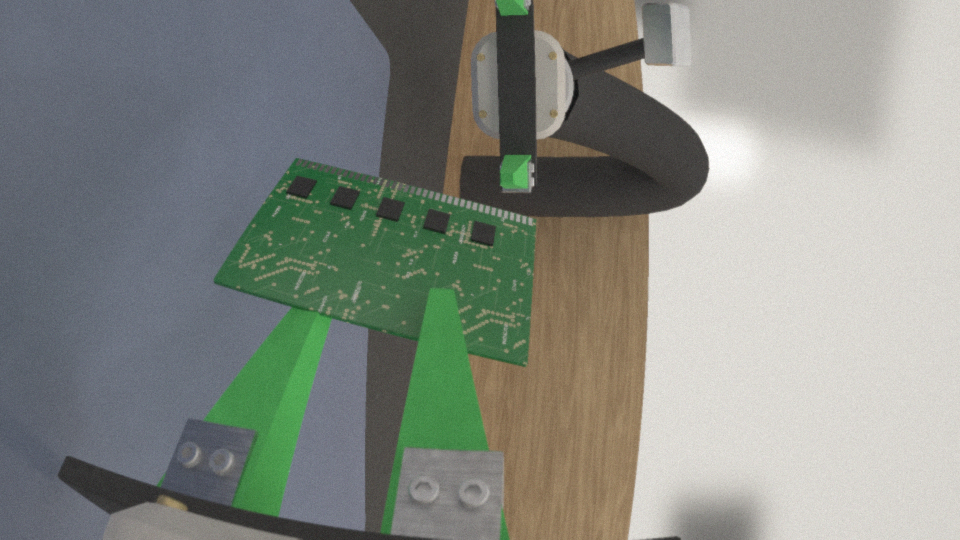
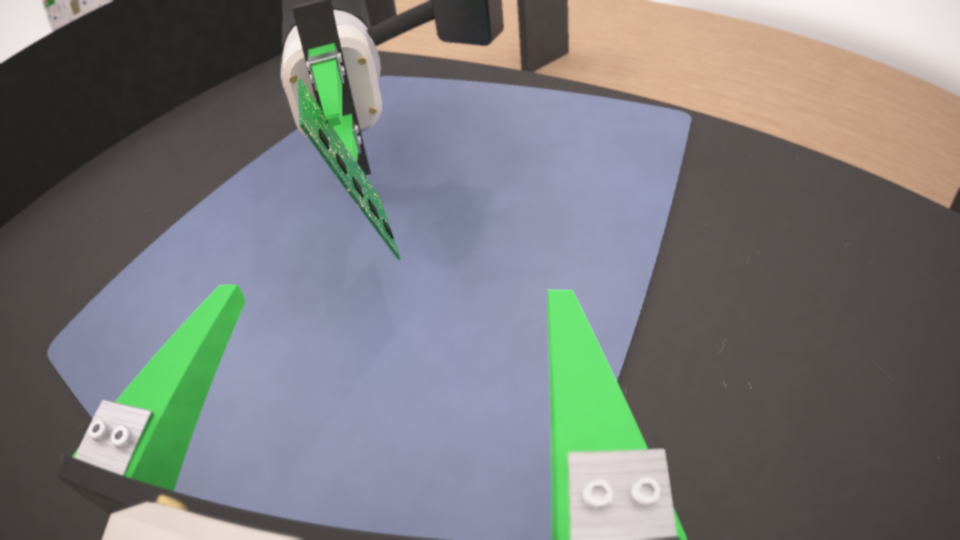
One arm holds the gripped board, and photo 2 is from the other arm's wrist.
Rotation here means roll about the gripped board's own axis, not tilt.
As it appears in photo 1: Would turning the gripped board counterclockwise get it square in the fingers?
yes
